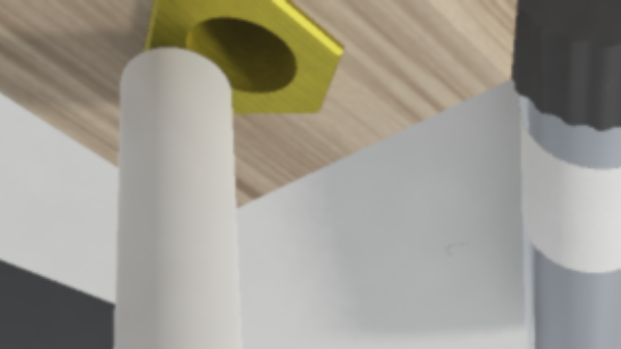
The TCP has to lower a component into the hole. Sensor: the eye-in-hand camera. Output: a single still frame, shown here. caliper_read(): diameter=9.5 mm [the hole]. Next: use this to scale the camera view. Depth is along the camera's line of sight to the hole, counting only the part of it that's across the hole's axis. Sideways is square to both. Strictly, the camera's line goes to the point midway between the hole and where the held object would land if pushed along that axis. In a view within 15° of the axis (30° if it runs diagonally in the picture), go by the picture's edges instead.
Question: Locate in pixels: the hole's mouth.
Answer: (242, 56)
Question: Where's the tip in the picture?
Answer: (176, 91)
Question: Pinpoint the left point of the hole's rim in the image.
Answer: (186, 39)
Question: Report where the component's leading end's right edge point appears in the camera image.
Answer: (230, 102)
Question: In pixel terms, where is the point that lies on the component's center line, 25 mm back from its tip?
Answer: (178, 292)
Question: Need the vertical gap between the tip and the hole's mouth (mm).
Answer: 2.4 mm
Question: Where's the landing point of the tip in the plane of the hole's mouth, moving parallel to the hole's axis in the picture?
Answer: (181, 70)
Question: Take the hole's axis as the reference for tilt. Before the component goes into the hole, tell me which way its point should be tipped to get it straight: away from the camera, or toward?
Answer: Toward
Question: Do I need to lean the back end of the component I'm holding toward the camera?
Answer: No.
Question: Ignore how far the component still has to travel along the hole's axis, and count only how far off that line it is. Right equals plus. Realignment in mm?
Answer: 4.8 mm
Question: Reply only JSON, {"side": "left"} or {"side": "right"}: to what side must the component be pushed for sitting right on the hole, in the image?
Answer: {"side": "right"}
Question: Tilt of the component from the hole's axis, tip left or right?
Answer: Left
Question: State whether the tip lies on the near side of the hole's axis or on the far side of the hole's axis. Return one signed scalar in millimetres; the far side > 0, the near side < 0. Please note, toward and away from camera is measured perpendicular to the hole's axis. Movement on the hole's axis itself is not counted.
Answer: 4.4
